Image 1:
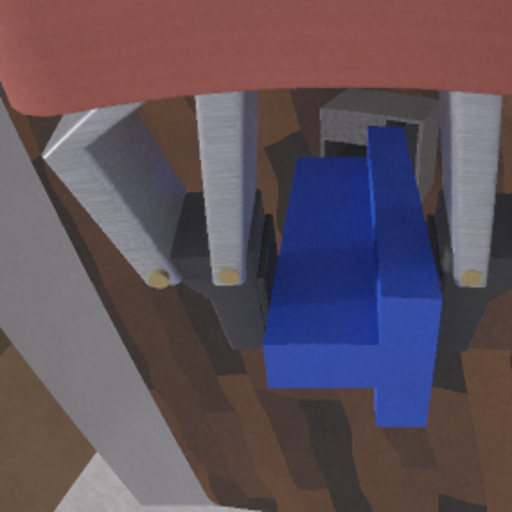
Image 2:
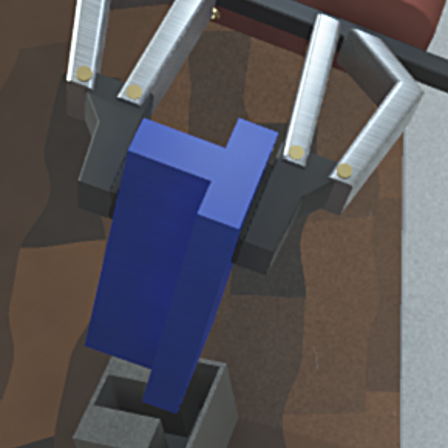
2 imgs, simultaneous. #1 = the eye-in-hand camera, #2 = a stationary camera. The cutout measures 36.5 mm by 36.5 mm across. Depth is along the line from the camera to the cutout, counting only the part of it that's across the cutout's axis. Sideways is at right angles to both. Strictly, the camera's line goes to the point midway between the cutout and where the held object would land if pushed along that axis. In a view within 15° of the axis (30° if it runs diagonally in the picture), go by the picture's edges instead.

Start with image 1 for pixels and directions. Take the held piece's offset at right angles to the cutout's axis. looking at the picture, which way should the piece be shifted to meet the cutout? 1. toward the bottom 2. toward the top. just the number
1
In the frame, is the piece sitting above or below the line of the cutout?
Above
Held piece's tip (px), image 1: (349, 172)
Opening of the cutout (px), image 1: (369, 160)
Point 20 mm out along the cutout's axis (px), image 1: (353, 178)
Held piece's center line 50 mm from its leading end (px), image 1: (349, 236)
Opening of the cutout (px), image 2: (150, 400)
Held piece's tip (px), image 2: (143, 349)
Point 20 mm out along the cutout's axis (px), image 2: (141, 366)
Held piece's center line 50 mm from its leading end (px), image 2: (166, 269)
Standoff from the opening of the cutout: 24.3 mm
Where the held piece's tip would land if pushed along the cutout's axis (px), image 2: (155, 390)
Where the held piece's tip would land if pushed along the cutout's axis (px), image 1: (369, 151)
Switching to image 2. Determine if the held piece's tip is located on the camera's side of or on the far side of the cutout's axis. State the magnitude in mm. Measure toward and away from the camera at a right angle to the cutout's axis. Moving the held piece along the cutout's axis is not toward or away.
Far side, 3.3 mm
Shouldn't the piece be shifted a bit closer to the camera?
Yes
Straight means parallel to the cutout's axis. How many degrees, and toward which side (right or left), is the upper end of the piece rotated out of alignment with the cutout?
15.1° to the right
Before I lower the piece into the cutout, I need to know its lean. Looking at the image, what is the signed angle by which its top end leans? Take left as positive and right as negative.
-15.1°
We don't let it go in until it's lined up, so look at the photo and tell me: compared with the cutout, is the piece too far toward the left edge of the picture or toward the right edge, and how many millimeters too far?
Toward the right edge, 2.3 mm
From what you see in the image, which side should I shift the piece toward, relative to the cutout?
The left
